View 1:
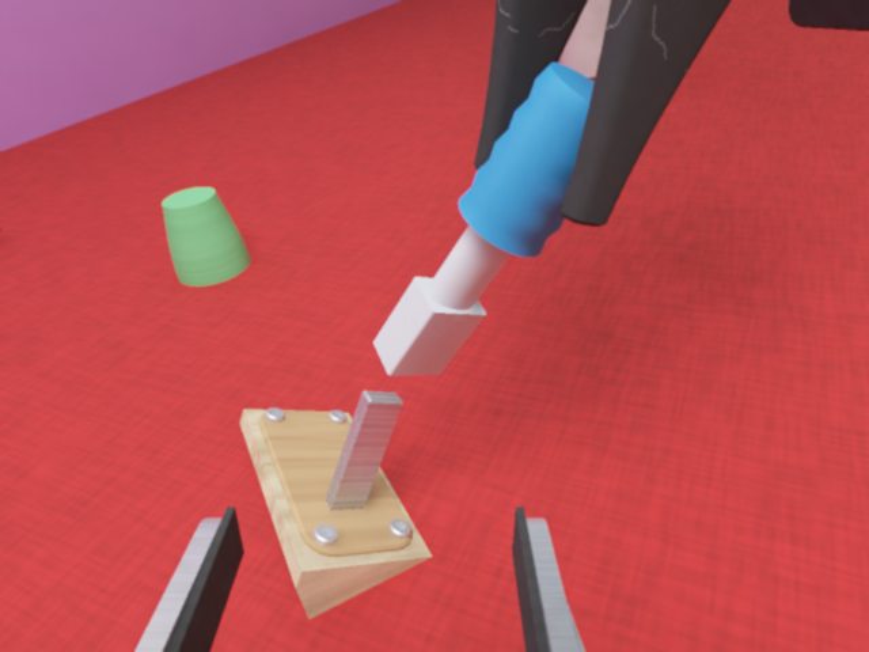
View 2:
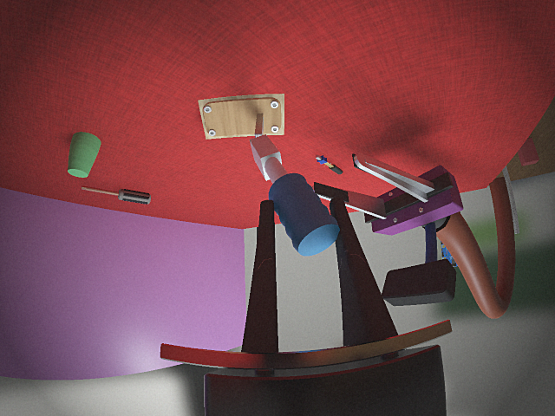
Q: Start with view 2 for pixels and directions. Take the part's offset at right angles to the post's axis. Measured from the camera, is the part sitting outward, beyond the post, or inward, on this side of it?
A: Inward
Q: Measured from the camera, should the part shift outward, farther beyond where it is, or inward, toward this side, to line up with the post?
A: Outward
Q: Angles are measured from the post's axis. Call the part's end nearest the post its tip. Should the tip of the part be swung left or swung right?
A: It should be swung right.
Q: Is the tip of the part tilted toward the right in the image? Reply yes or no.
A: no
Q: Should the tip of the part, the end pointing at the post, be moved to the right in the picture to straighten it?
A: Yes
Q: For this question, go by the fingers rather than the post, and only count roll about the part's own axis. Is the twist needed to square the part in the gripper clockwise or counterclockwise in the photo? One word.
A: clockwise
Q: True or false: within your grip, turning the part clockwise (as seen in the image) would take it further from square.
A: False
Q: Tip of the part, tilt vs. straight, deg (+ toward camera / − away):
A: -4°
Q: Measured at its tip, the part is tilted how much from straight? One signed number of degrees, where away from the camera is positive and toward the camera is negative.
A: +4°
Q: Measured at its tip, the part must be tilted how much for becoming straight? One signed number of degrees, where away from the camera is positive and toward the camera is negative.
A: -4°
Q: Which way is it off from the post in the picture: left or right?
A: Right
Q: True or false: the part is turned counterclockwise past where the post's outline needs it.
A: True
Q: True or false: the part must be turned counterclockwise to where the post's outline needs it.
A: False
